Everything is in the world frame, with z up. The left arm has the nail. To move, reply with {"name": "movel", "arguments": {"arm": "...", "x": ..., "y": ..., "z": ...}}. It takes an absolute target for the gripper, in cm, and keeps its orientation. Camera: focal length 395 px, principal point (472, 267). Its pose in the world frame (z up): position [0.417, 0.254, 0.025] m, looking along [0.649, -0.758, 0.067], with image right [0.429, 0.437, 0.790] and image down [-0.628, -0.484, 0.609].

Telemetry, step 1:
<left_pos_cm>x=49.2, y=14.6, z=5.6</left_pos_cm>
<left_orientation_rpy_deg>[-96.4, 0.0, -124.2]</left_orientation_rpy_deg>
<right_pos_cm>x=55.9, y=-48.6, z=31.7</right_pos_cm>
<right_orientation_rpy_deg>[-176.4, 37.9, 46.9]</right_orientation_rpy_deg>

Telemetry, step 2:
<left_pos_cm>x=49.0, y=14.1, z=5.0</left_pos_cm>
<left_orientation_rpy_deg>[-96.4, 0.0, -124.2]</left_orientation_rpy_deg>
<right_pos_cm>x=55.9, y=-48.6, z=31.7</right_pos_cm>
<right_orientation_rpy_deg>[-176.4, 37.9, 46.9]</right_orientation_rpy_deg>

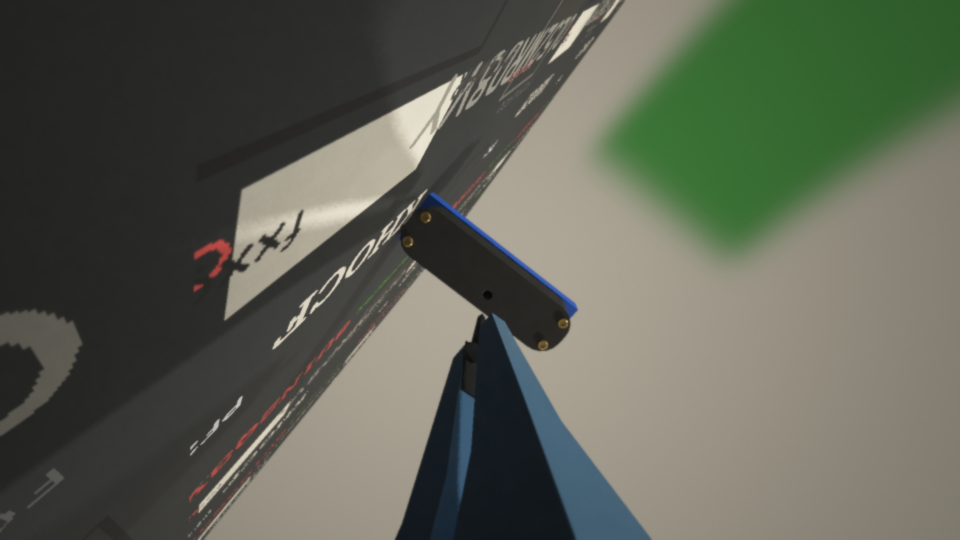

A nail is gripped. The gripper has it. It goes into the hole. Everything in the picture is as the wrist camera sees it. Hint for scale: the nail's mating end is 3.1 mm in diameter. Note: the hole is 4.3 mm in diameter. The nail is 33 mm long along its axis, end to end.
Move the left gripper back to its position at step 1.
{"name": "movel", "arguments": {"arm": "left", "x": 49.2, "y": 14.6, "z": 5.6}}
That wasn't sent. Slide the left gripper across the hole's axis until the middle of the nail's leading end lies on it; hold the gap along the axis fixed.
{"name": "movel", "arguments": {"arm": "left", "x": 49.0, "y": 14.1, "z": 5.0}}
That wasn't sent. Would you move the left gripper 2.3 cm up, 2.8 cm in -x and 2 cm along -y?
{"name": "movel", "arguments": {"arm": "left", "x": 46.2, "y": 12.1, "z": 7.3}}
